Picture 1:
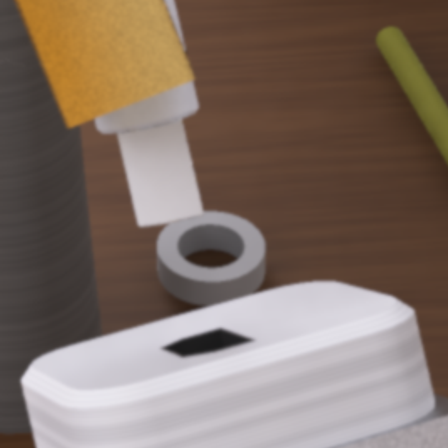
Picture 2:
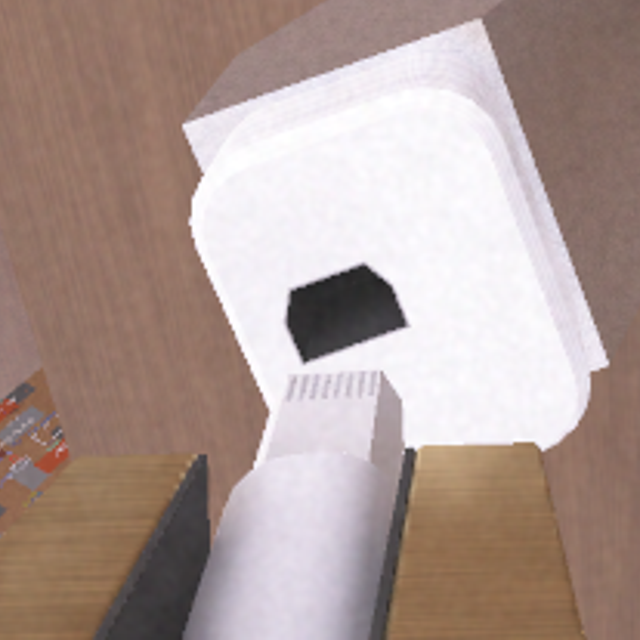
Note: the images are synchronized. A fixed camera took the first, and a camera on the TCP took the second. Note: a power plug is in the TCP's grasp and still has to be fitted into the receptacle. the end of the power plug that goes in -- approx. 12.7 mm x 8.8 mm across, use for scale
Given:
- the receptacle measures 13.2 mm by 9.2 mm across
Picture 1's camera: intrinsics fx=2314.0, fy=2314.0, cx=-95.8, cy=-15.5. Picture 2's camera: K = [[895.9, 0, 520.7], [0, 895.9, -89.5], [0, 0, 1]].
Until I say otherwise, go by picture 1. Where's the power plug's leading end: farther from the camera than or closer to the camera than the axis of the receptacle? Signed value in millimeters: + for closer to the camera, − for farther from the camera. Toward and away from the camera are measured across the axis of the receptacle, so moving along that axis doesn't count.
-2.1
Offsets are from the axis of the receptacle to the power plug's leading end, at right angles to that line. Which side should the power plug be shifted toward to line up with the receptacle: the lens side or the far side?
the lens side
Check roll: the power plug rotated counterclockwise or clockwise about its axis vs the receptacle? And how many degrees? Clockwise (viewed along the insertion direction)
clockwise, 18°
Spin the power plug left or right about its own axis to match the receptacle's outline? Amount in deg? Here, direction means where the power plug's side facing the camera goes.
right, 18°
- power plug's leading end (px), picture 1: (170, 215)
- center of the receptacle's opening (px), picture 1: (204, 343)
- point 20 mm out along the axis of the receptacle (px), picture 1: (171, 200)
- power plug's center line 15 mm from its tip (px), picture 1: (145, 108)
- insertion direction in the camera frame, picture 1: [0.23, 0.97, 0.03]
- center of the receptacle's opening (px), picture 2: (341, 310)
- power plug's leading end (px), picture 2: (338, 410)
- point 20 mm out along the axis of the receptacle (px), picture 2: (313, 435)
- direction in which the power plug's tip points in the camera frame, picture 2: [-0.06, -0.16, 0.99]
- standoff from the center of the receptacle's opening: 17.6 mm
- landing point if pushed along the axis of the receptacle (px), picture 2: (358, 305)
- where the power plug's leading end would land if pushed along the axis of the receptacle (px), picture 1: (199, 341)
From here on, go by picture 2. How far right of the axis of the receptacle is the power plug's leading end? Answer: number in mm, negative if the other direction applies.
1.8
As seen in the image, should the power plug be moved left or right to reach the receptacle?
Left
